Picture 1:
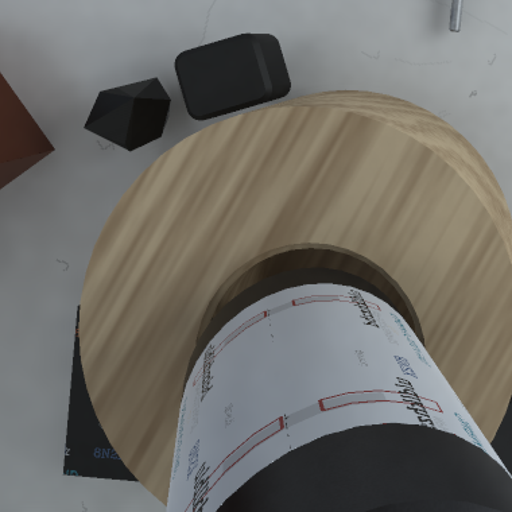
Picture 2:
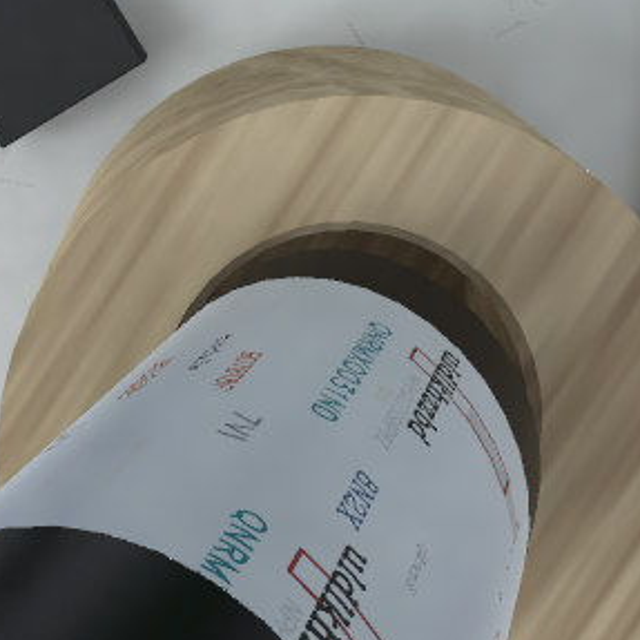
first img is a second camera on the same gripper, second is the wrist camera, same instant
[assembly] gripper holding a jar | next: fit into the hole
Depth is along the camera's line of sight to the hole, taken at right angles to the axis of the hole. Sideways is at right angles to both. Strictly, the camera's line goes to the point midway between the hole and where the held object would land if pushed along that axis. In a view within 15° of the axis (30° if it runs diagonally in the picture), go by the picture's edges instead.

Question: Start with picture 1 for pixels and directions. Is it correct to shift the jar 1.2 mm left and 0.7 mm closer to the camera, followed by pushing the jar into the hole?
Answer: No. Swing the jar's rear end 16.3 deg left and 11.8 deg farther from the camera, pivoting on its leading end. Then make that move, and push it straight in.
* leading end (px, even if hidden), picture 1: (303, 378)
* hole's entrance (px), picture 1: (310, 358)
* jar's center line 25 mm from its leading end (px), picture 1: (313, 421)
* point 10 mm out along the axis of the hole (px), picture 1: (300, 375)
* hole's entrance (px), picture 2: (349, 414)
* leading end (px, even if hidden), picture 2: (351, 431)
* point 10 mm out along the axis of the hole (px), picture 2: (355, 440)
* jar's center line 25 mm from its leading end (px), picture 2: (306, 506)
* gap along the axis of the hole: 9.5 mm
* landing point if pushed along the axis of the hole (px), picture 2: (345, 406)
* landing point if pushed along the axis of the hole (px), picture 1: (312, 363)
